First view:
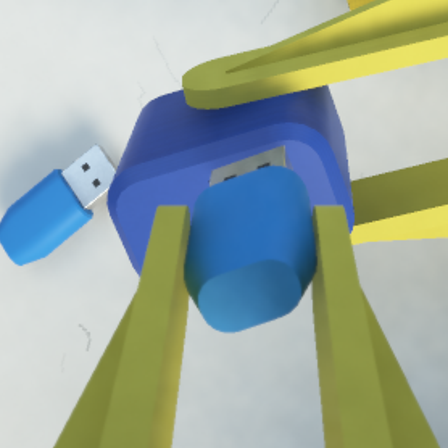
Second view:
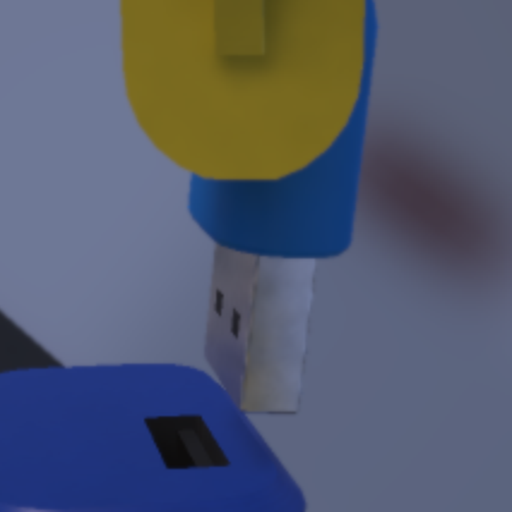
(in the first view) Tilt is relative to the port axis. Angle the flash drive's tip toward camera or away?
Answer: toward
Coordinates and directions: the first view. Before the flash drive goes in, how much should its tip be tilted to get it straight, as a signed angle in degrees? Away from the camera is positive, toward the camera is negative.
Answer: -6°
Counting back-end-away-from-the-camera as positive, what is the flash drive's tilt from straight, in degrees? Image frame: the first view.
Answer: -6 degrees
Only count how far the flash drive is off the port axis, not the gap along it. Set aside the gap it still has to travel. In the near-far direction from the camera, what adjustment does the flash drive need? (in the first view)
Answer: Move it farther from the camera.
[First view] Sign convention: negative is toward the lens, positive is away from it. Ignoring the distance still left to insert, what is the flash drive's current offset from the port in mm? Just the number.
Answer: -5.1
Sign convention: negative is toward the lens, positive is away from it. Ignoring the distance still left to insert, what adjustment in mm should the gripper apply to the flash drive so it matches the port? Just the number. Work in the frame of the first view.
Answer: 5.1
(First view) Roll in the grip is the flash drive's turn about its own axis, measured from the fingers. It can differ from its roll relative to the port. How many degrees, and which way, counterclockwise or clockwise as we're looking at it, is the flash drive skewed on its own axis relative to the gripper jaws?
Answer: 21 degrees counterclockwise
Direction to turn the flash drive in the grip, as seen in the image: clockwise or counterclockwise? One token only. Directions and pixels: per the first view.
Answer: clockwise
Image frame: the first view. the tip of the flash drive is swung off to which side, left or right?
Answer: left
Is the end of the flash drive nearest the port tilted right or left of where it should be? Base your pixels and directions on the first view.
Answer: left
